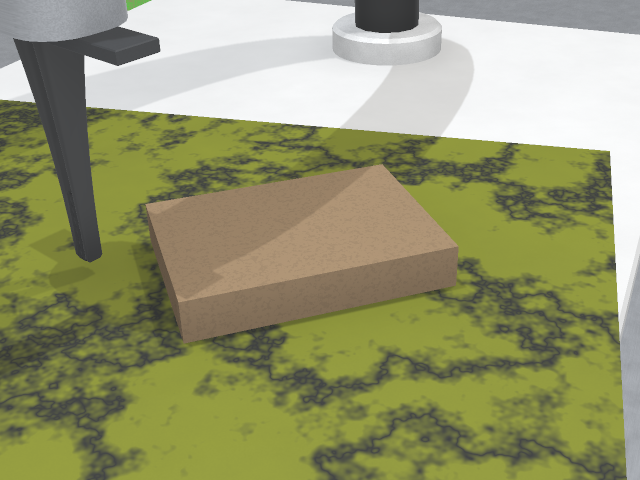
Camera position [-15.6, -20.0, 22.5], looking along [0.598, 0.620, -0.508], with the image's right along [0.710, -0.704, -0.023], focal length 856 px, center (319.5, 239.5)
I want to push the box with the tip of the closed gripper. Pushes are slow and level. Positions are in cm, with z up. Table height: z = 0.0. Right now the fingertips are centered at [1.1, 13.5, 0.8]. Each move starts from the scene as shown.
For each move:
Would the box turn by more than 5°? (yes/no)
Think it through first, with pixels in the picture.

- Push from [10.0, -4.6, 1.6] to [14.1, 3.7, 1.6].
Center of mass: [294, 243]
Path: [509, 316] to [417, 214]
Looking along the push, its line passes 6.4 cm right of the center of mass.
Pushing on the right turns it counterclockwise.
Answer: yes

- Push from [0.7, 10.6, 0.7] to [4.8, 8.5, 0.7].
Center of mass: [294, 243]
Path: [116, 283] to [212, 265]
Looking along the push, its line passes 0.1 cm right of the center of mass.
That leaves almost no lever to turn it.
Answer: no

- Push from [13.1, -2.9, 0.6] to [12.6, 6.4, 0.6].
Center of mass: [294, 243]
Path: [514, 289] to [357, 225]
Looking along the push, its line passes 4.0 cm right of the center of mass.
Pushing on the right turns it counterclockwise.
Answer: yes

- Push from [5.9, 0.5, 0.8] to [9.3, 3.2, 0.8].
Center of mass: [294, 243]
Path: [351, 324] to [359, 269]
Looking along the push, its line passes 3.3 cm right of the center of mass.
Pushing on the right turns it counterclockwise.
Answer: yes

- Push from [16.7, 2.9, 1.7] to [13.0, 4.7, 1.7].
Center of mass: [294, 243]
Path: [460, 199] to [387, 213]
Looking along the push, its line passes 0.2 cm right of the center of mass.
That leaves almost no lever to turn it.
Answer: no
